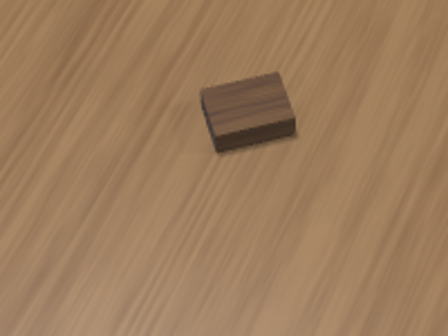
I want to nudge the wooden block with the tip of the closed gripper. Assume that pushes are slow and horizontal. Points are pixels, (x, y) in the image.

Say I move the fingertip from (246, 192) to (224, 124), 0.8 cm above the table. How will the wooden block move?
It slides, and turns clockwise by about 30° (seen from above).
